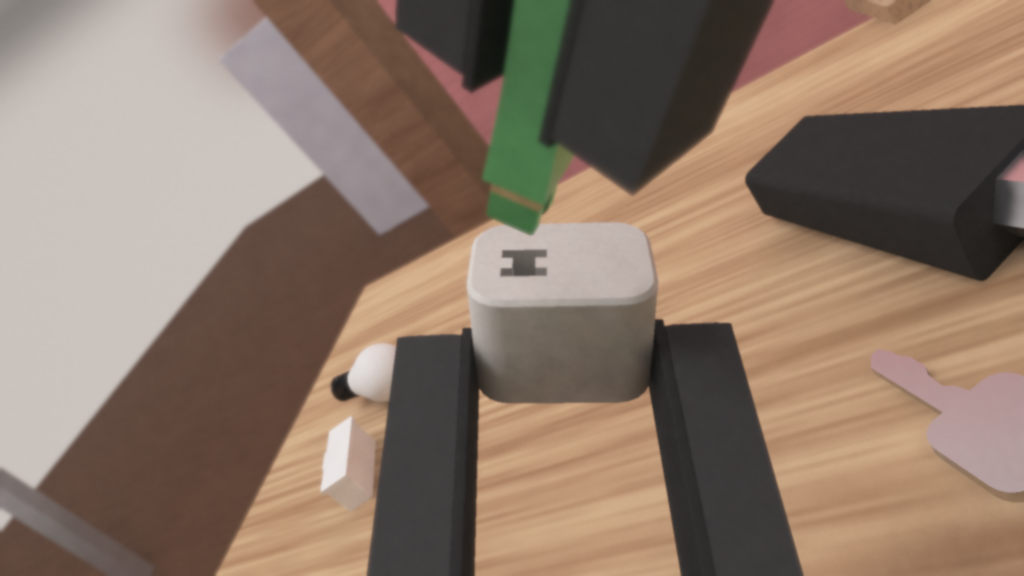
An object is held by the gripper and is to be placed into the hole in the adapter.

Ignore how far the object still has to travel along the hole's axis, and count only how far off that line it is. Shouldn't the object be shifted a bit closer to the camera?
No
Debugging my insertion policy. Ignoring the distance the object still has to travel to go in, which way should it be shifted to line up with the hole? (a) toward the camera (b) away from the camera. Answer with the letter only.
b
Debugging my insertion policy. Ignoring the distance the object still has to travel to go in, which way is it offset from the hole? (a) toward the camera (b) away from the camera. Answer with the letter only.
a
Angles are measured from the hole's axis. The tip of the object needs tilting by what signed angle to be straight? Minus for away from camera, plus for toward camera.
+15°
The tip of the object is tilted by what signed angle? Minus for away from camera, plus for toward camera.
-15°
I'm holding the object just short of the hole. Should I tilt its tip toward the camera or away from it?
Toward the camera.
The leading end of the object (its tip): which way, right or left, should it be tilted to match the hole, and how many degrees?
Right, 11°
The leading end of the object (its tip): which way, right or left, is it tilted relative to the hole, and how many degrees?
Left, 11°
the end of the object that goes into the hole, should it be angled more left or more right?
right
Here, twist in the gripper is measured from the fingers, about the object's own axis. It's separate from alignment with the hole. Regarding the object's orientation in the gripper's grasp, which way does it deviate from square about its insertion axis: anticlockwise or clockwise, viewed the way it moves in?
Anticlockwise
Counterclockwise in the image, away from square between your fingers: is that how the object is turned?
Yes
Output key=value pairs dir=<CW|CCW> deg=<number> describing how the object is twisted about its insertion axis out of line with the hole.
dir=CW deg=21
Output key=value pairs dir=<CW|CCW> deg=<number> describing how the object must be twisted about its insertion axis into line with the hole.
dir=CCW deg=21
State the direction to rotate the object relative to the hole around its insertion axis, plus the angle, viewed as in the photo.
counterclockwise, 21°
